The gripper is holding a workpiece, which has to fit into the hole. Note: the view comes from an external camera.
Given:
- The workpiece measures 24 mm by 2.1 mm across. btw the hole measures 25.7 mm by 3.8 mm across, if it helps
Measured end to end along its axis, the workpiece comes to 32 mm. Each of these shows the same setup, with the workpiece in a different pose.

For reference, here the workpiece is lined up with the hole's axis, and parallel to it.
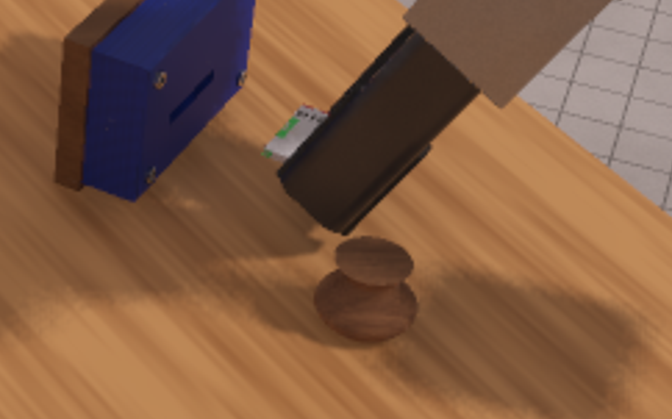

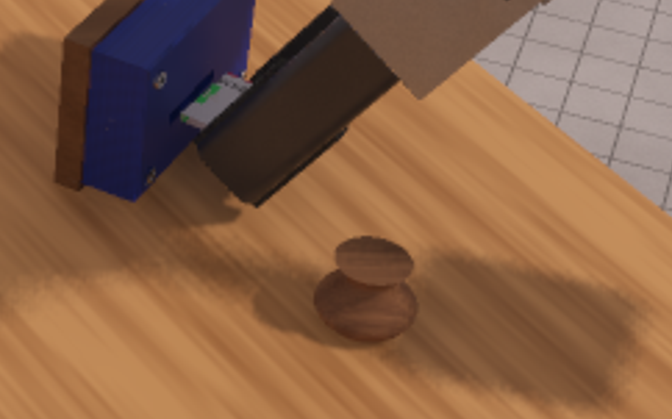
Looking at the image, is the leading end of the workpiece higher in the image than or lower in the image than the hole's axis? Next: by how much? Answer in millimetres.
1 mm higher
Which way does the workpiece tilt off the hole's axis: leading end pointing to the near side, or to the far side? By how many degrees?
3.1 deg to the far side
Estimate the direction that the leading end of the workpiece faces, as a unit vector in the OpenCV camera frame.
[-0.86, -0.41, 0.29]

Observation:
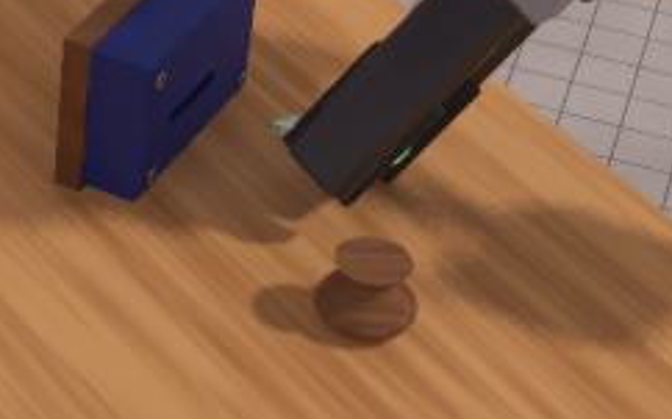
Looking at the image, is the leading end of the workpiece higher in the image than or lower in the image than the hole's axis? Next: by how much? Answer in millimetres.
2 mm higher
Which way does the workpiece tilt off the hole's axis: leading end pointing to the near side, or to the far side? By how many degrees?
6.0 deg to the near side
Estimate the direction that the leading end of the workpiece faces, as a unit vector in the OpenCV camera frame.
[-0.94, -0.29, 0.16]

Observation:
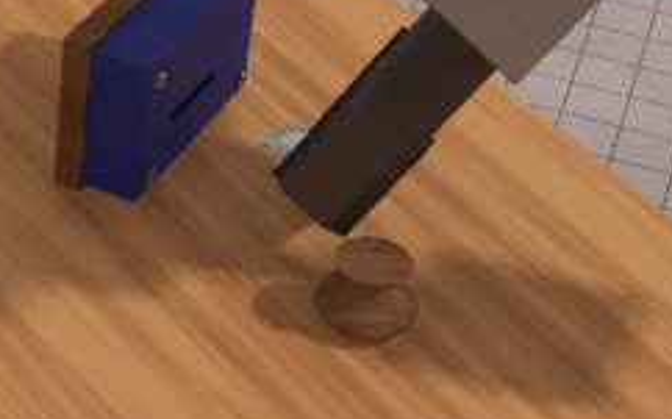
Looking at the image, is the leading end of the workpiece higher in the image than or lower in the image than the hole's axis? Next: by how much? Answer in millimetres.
2 mm lower
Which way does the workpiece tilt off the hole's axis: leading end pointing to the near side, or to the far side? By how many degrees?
2.1 deg to the near side
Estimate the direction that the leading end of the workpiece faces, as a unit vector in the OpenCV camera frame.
[-0.92, -0.33, 0.22]

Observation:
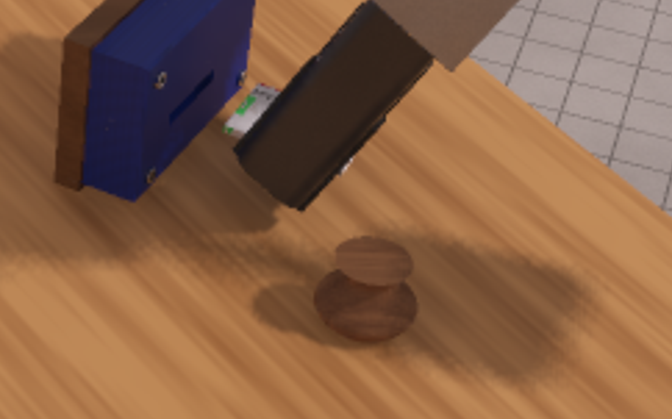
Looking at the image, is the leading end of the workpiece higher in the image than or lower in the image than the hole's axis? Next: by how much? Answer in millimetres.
2 mm higher
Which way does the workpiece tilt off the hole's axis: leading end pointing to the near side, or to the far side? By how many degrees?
4.9 deg to the near side
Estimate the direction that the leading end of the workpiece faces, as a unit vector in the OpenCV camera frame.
[-0.92, -0.37, 0.16]

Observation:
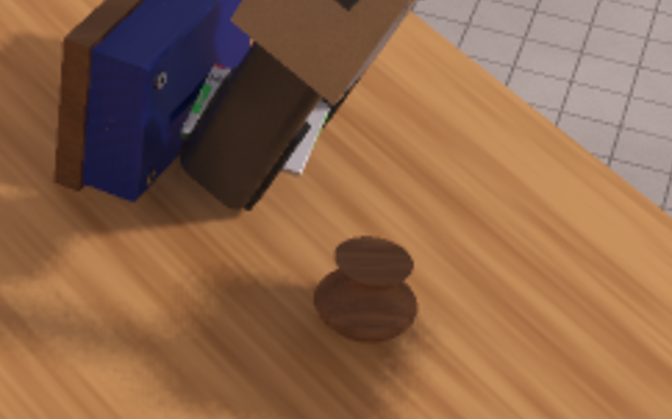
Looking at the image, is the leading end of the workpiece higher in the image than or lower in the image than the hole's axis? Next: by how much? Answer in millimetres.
0 mm
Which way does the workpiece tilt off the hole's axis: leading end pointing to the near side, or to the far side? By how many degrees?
9.1 deg to the near side
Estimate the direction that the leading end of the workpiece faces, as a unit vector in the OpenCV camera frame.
[-0.94, -0.34, 0.09]

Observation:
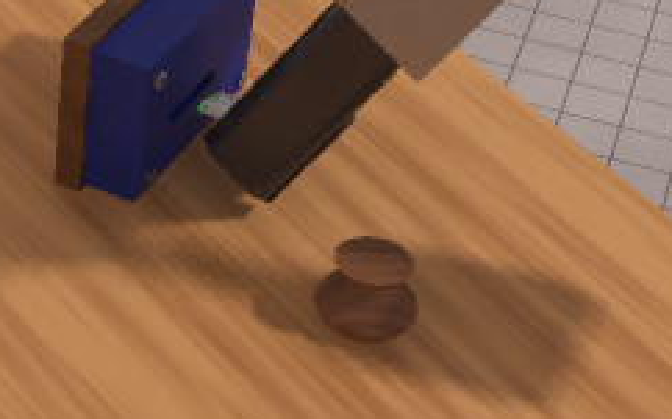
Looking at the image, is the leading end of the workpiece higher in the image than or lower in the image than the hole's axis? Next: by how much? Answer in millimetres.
1 mm higher
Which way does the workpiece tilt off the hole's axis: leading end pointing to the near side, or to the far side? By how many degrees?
9.0 deg to the near side
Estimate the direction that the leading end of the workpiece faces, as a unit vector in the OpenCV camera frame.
[-0.93, -0.34, 0.10]

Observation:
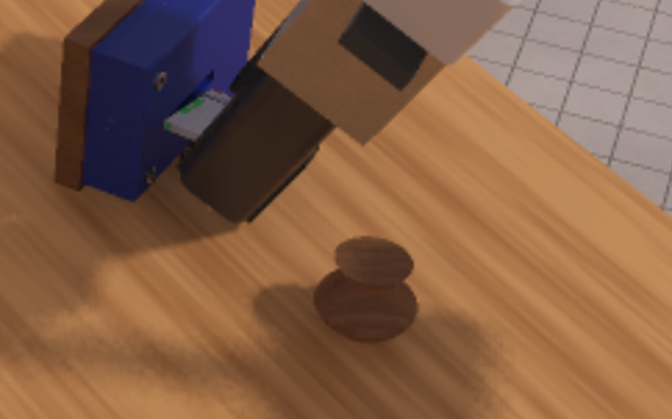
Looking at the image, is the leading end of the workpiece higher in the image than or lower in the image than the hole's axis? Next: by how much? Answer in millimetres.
3 mm lower
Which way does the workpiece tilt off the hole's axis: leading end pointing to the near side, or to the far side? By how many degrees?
4.9 deg to the far side
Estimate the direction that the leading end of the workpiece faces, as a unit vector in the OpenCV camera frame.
[-0.86, -0.40, 0.32]
